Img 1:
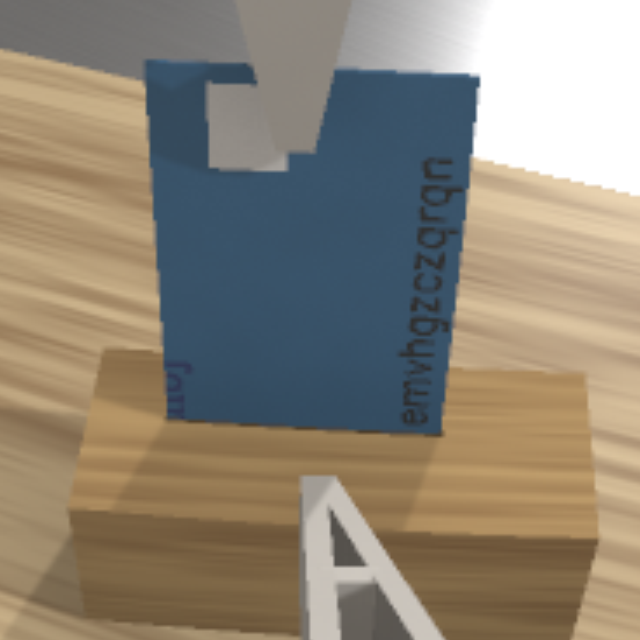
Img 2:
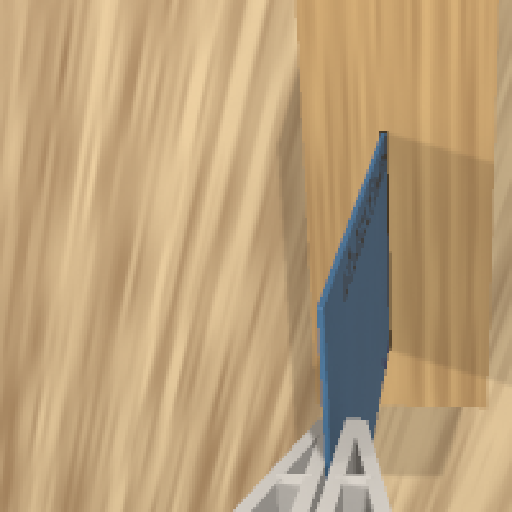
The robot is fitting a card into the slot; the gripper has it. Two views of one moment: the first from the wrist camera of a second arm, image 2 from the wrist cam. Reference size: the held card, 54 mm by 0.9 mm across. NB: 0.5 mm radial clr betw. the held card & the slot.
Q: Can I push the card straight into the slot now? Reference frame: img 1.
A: Yes. It's lined up and straight, so guide it straight in.
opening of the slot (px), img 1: (303,426)
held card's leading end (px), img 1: (303,425)
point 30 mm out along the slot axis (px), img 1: (306,318)
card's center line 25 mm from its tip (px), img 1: (305,337)
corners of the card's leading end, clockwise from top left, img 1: (175,415), (433,430), (433,434), (174,419)
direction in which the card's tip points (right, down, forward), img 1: [0.01, 0.80, 0.60]
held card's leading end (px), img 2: (385,245)
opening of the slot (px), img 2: (385,245)
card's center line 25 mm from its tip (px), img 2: (374,292)
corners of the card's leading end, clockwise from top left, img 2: (381,138), (385,138), (389,344), (385,344)
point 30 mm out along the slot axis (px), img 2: (371,303)
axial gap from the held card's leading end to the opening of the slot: 0.1 mm
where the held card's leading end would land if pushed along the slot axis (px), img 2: (385,245)
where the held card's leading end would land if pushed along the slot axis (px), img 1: (303,426)
